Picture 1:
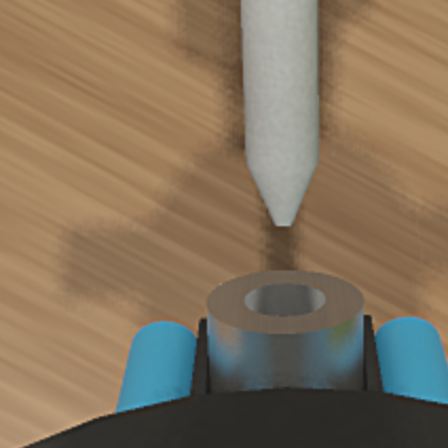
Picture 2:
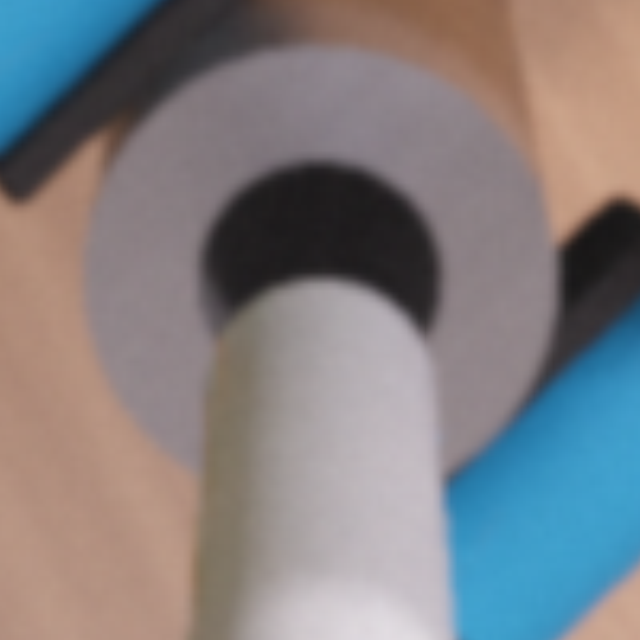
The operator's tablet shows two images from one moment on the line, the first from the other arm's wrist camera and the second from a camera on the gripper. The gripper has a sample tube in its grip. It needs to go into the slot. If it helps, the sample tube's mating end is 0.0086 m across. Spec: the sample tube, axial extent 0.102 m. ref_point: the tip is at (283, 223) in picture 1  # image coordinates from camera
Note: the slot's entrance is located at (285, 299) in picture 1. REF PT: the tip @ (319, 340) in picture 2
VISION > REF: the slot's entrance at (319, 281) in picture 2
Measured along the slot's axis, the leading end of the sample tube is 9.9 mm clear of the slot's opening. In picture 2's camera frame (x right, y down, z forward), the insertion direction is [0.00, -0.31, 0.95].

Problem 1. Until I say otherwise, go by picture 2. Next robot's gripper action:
It's lined up and straight, so push it straight in.
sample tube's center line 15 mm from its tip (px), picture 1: (281, 100)
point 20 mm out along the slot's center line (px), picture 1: (282, 142)
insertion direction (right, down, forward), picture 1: [0.02, 0.95, 0.32]
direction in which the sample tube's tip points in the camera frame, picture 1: [0.02, 0.95, 0.32]
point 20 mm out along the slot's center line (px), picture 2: (319, 407)
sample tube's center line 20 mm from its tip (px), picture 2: (319, 479)
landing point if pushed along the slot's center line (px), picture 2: (319, 281)
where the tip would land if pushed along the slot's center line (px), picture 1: (285, 299)
